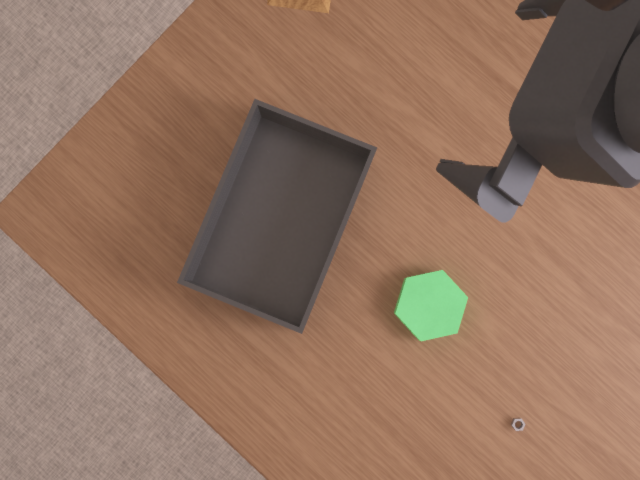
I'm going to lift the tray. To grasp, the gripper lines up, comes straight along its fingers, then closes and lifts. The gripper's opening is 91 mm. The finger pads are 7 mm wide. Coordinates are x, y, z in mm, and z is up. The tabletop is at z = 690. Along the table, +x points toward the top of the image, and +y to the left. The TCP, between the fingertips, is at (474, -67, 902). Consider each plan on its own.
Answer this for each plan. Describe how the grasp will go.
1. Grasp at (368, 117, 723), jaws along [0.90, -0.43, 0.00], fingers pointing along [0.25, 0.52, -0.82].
It's held firmly, and lifts cleanly.
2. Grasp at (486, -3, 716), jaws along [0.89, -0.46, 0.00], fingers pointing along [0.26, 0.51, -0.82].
It's held firmly, and lifts cleanly.
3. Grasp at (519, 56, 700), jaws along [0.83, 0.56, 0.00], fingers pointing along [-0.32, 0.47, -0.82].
A finger hits the tray on the way in.
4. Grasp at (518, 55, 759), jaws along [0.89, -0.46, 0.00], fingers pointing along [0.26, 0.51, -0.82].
The fingers miss it, and close on air.
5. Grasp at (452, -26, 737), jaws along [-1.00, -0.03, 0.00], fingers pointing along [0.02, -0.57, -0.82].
The fingers miss it, and close on air.
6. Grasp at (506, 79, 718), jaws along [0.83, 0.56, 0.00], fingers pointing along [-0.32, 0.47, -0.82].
It swings in the fingers, since they grip too far from its center of mass.
